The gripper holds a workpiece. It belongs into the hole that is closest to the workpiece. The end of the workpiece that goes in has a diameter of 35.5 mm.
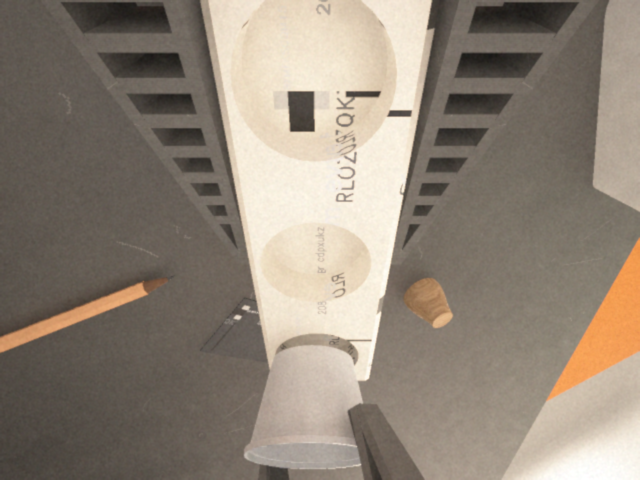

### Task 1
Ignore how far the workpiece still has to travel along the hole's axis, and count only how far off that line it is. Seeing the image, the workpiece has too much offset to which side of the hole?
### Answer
The left

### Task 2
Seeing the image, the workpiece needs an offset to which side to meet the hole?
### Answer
The right

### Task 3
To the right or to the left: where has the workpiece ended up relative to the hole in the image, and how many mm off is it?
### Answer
To the left, 1.8 mm

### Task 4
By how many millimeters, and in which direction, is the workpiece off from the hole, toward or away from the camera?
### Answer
1.3 mm toward the camera

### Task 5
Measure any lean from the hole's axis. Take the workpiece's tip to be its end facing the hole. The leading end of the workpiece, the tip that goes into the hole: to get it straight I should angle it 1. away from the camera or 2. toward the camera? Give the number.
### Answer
1

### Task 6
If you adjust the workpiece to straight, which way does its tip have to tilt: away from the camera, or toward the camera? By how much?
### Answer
Away from the camera, 7 degrees

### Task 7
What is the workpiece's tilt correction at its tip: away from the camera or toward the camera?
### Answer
The tip needs 7° away from the camera.
